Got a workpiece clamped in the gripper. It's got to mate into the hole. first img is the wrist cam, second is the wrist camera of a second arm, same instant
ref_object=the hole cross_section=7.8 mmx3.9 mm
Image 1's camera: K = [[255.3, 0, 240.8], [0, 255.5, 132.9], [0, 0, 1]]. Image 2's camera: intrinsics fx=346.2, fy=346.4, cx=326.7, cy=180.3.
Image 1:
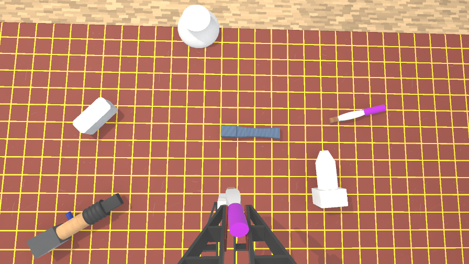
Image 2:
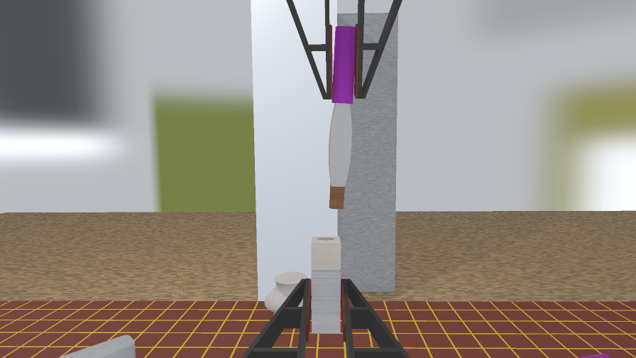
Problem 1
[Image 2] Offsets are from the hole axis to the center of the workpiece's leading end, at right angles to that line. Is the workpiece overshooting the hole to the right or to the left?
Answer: right

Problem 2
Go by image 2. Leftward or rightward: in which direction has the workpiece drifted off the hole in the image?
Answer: Rightward

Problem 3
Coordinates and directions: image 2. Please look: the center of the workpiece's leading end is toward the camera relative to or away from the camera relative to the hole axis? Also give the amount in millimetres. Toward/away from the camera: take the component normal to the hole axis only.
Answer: away, 16.0 mm

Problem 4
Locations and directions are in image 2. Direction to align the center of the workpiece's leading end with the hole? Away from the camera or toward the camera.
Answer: toward

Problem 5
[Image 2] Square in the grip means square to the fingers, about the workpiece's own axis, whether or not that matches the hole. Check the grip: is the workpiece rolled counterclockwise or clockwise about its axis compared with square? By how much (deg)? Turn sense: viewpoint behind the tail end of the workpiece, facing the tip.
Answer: Hard to tell from this view: somewhere between 3.0° clockwise and 25.0° counterclockwise. A closer look or another angle would help.

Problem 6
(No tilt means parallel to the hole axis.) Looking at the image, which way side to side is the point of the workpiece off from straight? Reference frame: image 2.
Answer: Left

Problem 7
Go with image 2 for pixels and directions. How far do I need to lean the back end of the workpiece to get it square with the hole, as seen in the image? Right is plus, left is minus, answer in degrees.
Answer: -2.7°

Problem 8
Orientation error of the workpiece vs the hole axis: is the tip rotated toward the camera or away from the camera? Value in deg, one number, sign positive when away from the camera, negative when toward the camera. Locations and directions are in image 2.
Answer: 5.6

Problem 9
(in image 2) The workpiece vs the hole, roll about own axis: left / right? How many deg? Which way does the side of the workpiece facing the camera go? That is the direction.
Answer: Unclear from this view: probably between 20.0° left and 8.0° right. A closer look or another angle would help.

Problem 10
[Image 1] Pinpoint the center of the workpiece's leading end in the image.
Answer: [230, 188]

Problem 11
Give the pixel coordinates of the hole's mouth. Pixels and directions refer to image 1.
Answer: [225, 206]

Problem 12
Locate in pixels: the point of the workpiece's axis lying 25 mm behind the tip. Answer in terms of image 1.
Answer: [232, 197]

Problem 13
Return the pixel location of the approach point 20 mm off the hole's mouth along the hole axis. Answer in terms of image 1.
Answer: [224, 212]

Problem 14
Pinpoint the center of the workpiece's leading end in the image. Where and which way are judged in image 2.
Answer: [336, 208]

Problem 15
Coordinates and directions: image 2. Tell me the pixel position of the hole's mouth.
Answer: [326, 238]

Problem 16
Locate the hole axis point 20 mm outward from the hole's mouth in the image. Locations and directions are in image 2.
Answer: [326, 192]

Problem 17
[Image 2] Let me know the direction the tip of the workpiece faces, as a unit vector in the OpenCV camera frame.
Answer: [-0.05, 0.97, 0.23]

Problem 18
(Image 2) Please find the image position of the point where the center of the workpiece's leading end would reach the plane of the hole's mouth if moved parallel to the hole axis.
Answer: [336, 229]

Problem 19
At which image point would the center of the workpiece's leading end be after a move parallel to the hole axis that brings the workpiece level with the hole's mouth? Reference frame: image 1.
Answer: [230, 186]
